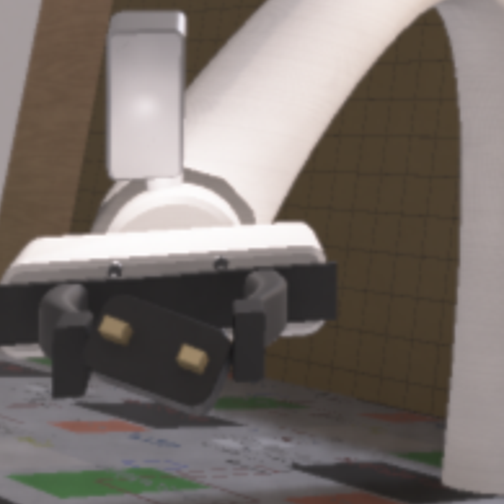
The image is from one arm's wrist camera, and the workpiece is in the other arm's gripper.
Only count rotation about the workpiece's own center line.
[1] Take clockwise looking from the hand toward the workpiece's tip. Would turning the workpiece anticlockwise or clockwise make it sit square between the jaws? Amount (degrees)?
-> clockwise, 25 degrees
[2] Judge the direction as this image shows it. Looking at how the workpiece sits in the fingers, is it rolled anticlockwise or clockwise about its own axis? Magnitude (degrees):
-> clockwise, 25 degrees
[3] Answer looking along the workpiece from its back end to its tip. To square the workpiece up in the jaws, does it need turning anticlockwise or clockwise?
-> clockwise
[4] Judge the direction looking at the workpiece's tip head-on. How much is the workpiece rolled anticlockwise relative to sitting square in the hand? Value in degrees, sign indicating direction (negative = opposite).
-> -25
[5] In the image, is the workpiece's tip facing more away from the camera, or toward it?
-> toward
